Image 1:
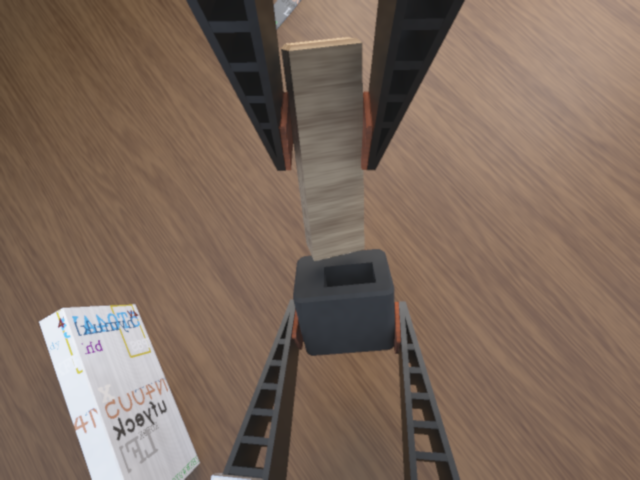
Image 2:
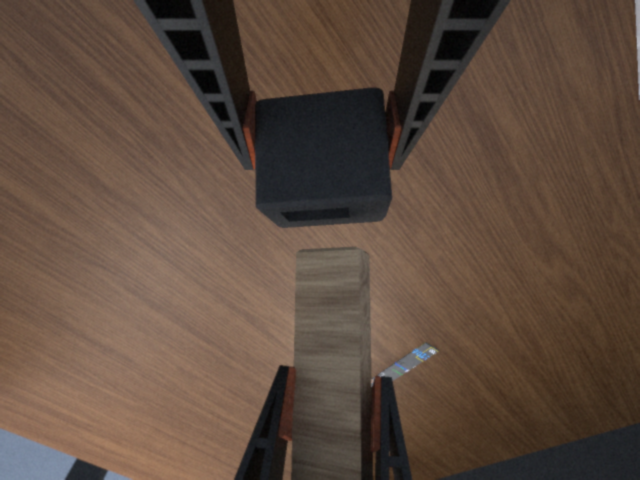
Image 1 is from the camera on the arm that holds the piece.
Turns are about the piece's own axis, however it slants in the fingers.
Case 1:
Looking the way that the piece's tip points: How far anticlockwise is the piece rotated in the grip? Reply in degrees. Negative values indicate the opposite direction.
16
